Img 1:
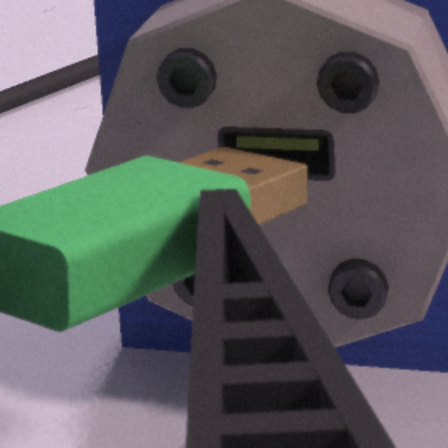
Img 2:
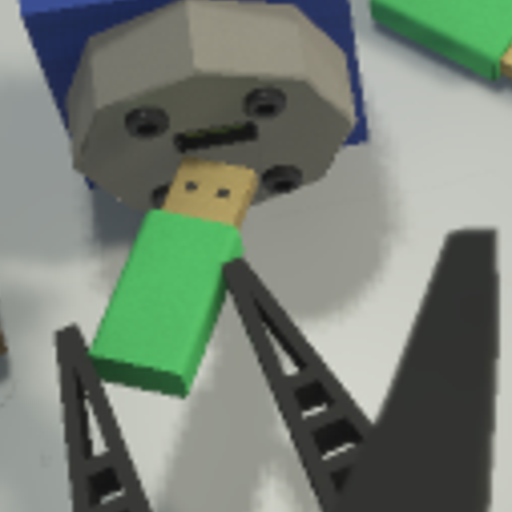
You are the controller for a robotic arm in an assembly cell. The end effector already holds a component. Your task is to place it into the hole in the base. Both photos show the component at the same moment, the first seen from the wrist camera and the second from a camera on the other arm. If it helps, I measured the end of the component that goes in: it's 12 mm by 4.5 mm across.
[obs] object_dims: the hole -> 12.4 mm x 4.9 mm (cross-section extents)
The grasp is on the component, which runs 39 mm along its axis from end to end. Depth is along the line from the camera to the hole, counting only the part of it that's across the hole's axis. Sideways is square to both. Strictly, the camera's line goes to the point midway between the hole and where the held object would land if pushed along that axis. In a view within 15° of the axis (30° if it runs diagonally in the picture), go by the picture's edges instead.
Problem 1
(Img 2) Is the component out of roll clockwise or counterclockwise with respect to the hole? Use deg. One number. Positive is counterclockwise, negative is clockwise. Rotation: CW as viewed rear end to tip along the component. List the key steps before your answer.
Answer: Across its tip, its midline runs from [185, 162] to [256, 176]
Matched to the hole, that would run from [185, 162] to [256, 176]
So it's rolled about 0°
Answer: 0

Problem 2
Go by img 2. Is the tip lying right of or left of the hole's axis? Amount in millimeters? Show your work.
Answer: Tip at [220, 169], hole at [216, 136]
Gap along the axis ≈ 6.3 mm
Pushed straight in, it lands at [216, 136]
Its miss has a component of 0.2 px right
Scale that way ≈ 6.24 px/mm
Offset = 0.2 / 6.24 = 0.0 mm
Answer: 0.0 mm

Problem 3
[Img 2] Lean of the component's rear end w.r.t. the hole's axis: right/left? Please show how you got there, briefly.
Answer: Tip at [220, 169]
30 mm back along its center line: [157, 325]
If it were straight, that would be at [243, 336]
The difference has a component of 83.2 px left
At about 6.64 px/mm, that's 83.2 / 6.64 = 12.5 mm
Its rear end leans asin(12.5 / 30) = 25° that way, so its tip points right
Answer: Left

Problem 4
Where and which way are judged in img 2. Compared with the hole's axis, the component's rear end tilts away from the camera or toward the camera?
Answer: Toward

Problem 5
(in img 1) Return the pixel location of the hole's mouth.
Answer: [276, 153]

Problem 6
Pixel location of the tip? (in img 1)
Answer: [264, 174]

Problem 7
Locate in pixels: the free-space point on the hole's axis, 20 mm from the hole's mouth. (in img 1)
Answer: [235, 226]

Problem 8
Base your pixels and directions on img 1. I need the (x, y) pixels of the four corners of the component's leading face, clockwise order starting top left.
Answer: [222, 145], [308, 164], [308, 204], [222, 184]

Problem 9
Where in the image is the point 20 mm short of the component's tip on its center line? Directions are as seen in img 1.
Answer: [145, 221]

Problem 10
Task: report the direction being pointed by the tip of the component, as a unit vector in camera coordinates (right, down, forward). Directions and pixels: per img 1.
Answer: [0.65, -0.09, 0.75]

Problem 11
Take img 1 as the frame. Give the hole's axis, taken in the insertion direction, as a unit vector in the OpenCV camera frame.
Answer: [0.28, -0.21, 0.94]

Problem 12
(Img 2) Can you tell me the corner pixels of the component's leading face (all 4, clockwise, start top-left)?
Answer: [183, 154], [254, 168], [257, 184], [187, 170]

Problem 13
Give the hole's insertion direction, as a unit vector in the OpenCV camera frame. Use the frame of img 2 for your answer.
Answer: [-0.20, -0.85, 0.49]

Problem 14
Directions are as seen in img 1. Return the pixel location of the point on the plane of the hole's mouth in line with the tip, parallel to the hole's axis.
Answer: [276, 153]

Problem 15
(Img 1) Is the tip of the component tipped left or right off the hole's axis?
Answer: Right

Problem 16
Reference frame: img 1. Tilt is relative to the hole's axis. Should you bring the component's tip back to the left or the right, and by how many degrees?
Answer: The left, 24°
